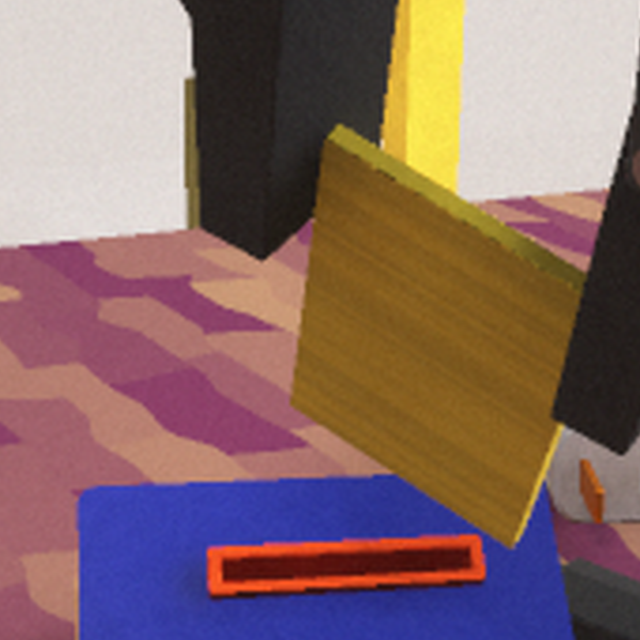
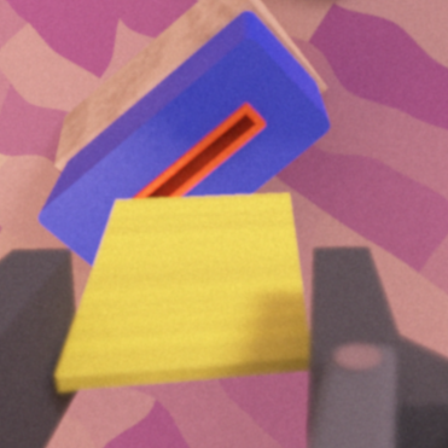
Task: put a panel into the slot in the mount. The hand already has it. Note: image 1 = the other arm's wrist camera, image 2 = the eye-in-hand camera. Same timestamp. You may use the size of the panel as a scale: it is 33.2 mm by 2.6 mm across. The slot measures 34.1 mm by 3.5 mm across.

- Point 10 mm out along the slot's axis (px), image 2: [192, 185]
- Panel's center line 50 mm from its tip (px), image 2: [188, 367]
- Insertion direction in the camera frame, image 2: [-0.18, -0.35, 0.92]

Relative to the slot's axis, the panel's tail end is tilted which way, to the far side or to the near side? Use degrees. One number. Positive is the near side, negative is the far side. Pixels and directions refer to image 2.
0

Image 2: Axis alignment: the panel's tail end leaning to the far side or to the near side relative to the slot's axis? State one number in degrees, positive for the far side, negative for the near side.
0
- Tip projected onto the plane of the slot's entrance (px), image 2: [208, 154]
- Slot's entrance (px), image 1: [348, 563]
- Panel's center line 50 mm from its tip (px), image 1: [465, 220]
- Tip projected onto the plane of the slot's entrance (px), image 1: [380, 560]
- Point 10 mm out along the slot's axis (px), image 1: [356, 528]
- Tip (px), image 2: [204, 202]

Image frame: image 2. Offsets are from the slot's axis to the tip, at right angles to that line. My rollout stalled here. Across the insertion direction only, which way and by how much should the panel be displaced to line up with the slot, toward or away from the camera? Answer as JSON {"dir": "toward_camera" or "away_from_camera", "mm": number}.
{"dir": "away_from_camera", "mm": 3.4}

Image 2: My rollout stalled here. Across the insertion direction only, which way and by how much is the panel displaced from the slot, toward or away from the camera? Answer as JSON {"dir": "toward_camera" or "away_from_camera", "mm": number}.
{"dir": "toward_camera", "mm": 3.4}

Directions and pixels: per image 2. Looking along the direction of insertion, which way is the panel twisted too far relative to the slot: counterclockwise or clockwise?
clockwise

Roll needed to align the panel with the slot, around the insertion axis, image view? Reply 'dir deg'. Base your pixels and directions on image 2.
ccw 41
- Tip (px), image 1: [404, 469]
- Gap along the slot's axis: 24.6 mm
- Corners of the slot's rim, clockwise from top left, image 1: [220, 558], [469, 545], [473, 568], [221, 581]
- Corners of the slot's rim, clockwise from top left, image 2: [133, 208], [245, 114], [256, 125], [144, 217]
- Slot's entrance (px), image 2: [194, 166]

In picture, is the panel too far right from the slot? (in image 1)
Yes

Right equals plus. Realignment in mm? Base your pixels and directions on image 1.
-4.2 mm
